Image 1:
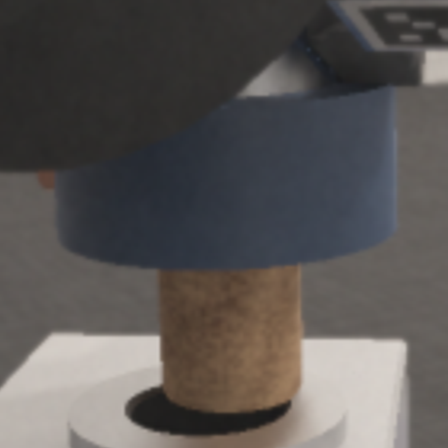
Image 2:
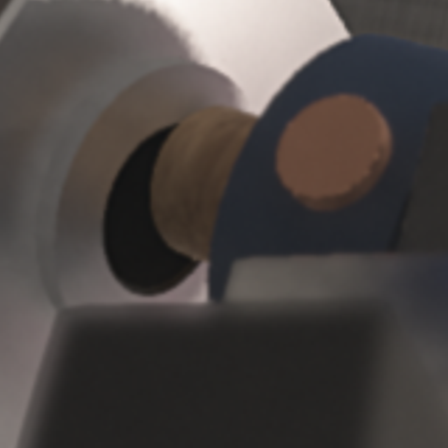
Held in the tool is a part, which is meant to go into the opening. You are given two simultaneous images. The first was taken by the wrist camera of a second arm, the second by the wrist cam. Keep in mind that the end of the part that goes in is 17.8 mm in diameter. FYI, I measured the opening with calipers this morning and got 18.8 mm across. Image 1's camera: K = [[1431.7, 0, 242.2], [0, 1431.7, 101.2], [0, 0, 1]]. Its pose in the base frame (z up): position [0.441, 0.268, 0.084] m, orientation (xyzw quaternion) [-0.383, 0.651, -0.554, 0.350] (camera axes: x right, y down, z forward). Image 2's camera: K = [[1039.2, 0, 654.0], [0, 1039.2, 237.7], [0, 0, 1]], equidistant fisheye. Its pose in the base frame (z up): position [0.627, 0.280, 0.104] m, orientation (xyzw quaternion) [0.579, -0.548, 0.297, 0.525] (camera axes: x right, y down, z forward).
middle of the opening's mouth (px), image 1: [207, 405]
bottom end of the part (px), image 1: [232, 388]
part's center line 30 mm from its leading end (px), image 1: [224, 153]
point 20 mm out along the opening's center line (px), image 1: [201, 245]
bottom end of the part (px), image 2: [202, 178]
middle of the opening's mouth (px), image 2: [167, 211]
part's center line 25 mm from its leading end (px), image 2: [372, 239]
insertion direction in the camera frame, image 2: [-0.92, -0.28, 0.27]
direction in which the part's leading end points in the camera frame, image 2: [-0.92, -0.28, 0.27]
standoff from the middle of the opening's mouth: 0 mm
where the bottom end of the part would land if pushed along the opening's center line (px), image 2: [201, 177]
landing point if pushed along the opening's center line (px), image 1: [232, 389]
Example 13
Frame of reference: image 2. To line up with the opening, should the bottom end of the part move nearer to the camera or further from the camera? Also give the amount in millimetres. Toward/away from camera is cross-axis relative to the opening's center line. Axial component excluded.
nearer, 4 mm
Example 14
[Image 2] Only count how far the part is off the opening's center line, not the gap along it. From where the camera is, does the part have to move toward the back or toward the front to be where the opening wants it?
front
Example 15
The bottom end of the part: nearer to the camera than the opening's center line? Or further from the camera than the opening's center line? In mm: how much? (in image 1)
further, 5 mm
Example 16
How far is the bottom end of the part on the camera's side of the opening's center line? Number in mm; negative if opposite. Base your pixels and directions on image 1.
-5
